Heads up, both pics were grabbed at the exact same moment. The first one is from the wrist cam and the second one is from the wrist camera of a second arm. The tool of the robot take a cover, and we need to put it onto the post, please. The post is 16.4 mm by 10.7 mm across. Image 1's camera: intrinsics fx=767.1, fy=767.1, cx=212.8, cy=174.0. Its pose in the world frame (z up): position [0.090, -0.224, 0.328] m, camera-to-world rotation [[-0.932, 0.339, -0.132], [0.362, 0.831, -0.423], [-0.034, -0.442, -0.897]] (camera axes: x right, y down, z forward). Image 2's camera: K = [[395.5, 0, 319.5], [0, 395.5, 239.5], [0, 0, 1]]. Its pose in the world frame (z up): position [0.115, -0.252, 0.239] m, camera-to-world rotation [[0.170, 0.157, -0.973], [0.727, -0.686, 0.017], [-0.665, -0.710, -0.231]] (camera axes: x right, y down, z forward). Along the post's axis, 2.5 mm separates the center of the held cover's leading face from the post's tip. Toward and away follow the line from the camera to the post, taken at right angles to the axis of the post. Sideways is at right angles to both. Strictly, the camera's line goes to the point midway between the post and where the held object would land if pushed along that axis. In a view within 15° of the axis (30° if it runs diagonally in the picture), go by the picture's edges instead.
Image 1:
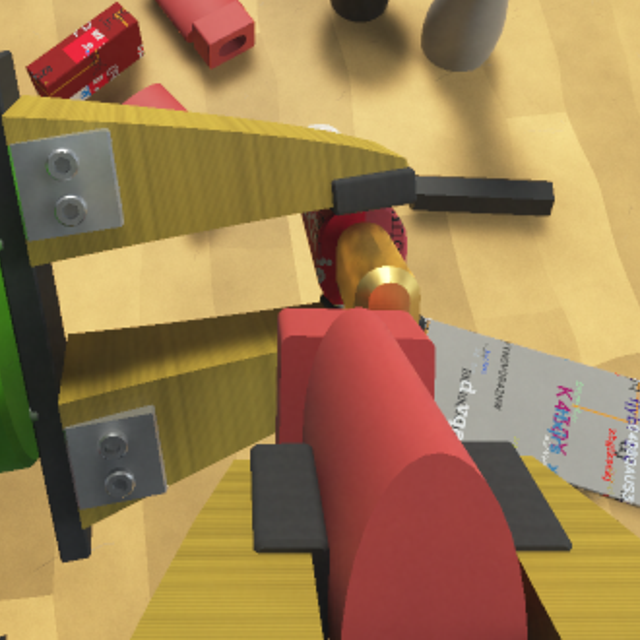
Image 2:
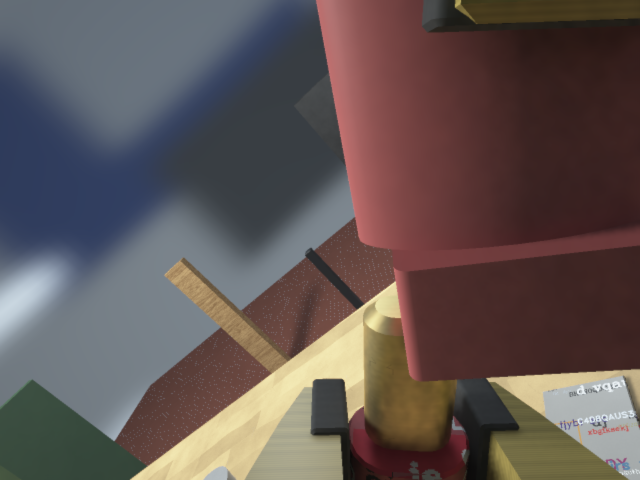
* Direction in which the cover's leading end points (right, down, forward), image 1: [0.05, -0.07, 1.00]
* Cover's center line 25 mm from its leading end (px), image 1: (365, 460)
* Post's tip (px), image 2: (412, 306)
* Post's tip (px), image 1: (389, 318)
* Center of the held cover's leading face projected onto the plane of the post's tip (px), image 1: (340, 383)
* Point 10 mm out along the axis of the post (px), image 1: (401, 345)
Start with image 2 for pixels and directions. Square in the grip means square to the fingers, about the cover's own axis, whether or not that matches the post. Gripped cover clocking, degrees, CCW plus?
-2°
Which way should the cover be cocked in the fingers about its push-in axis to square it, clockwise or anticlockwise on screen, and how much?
anticlockwise, 2°
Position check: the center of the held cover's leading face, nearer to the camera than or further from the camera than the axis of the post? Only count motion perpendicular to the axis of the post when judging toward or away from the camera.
Nearer
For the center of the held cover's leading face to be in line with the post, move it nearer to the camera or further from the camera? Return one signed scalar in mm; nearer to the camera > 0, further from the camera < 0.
-4.5
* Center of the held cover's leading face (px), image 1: (342, 391)
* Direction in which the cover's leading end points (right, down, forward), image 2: [0.20, 0.90, 0.39]
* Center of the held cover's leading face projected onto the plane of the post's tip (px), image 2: (499, 336)
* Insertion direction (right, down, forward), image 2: [0.05, 0.91, 0.41]
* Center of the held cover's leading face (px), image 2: (501, 322)
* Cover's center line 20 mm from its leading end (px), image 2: (498, 189)
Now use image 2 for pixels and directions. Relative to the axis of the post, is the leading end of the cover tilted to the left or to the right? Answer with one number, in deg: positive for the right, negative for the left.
8
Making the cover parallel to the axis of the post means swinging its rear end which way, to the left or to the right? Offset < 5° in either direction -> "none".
Right
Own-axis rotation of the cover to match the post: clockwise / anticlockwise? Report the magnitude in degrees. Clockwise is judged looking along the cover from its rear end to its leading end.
1° anticlockwise
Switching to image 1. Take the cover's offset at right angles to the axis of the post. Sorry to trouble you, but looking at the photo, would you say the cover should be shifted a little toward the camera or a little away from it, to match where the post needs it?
toward
